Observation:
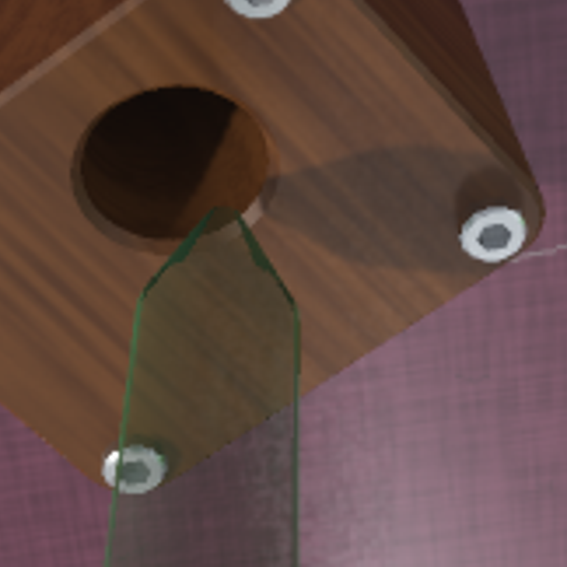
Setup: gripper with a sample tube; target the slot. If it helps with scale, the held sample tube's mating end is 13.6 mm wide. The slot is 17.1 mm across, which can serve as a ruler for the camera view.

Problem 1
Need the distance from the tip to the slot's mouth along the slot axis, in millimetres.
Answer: 4.0 mm
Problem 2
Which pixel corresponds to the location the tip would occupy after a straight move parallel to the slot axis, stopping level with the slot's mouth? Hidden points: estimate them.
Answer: [219, 192]
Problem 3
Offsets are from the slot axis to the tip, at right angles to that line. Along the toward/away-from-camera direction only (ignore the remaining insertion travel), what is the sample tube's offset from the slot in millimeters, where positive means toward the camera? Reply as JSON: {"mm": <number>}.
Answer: {"mm": -2.9}
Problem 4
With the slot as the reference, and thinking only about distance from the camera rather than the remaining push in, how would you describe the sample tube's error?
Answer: Further from the camera than the target
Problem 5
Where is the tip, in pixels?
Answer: [224, 221]
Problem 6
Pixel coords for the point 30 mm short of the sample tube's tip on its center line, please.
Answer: [205, 497]
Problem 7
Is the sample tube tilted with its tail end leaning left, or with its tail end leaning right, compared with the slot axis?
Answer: Left
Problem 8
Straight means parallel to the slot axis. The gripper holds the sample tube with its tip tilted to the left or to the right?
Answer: The tip is tilted to the right.
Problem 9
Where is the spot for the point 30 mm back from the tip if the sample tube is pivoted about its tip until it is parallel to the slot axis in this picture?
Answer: [265, 491]
